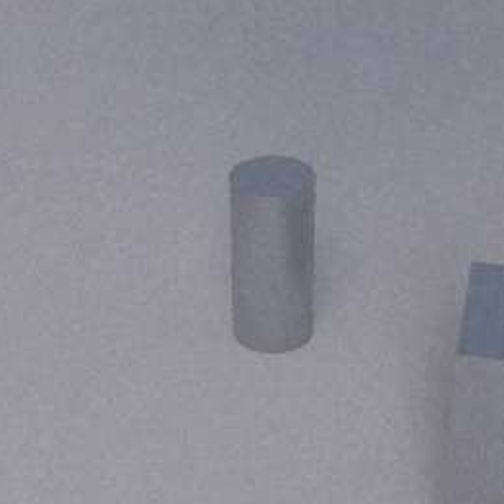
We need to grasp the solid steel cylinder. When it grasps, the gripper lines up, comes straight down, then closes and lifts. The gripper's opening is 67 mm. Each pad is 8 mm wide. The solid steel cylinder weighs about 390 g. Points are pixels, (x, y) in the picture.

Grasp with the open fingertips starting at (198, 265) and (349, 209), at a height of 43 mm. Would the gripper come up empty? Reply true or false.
false
